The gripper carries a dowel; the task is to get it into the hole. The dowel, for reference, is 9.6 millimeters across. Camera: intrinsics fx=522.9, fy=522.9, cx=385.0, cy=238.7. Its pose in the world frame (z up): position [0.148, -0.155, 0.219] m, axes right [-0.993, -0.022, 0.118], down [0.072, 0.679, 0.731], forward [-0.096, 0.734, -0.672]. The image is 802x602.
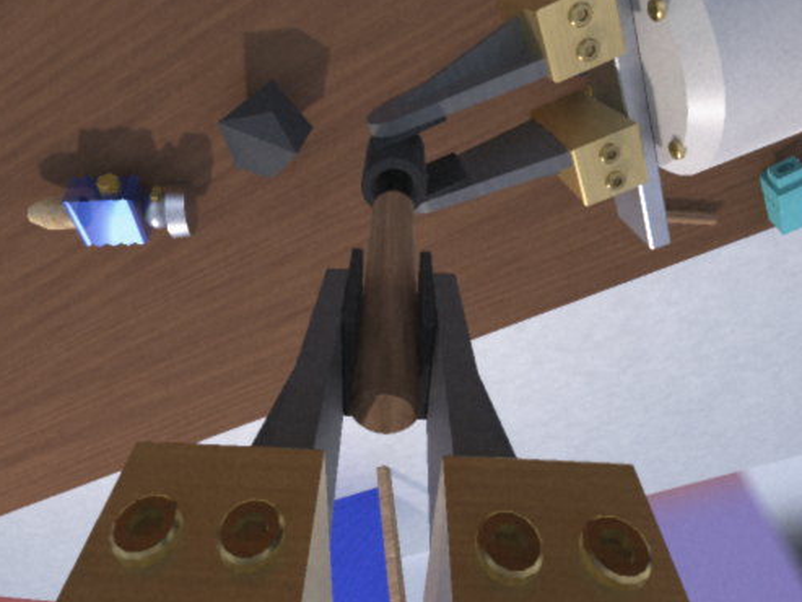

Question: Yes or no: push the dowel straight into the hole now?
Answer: Yes. It's lined up and straight, so push it straight in.

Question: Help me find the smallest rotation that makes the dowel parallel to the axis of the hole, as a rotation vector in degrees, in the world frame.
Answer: [0, 0, 0]

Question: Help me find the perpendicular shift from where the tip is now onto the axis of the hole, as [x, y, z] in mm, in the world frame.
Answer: [0.0, 0.0, 0.0]
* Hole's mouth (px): x=394, y=187
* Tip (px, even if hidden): x=393, y=208
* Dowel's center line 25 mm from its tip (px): x=390, y=269
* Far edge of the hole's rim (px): x=393, y=205
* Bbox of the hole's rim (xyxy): [374, 169, 413, 205]
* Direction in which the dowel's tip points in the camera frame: [0.03, -0.53, 0.85]
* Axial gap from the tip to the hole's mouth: 10.6 mm
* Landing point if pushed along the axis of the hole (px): x=394, y=187
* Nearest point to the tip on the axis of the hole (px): x=393, y=208
